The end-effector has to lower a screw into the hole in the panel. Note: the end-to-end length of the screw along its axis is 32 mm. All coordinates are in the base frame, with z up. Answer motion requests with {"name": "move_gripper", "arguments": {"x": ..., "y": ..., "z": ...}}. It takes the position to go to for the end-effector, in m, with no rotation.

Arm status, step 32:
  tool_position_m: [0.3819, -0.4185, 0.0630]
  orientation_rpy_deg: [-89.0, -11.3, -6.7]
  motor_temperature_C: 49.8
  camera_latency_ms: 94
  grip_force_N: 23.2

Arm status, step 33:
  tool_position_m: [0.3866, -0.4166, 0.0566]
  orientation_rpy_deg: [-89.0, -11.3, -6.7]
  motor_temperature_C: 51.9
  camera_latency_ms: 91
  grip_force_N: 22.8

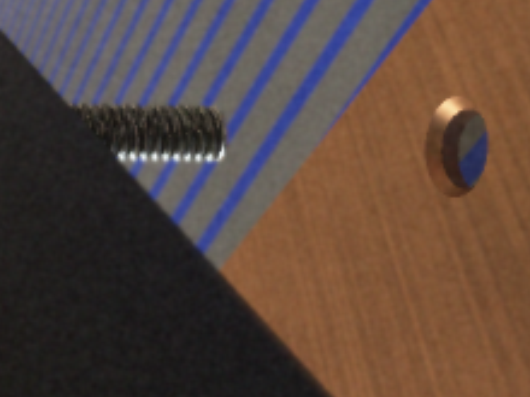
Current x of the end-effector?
0.3866 m

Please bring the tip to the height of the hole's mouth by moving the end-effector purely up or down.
{"name": "move_gripper", "arguments": {"x": 0.3866, "y": -0.4166, "z": 0.0430}}
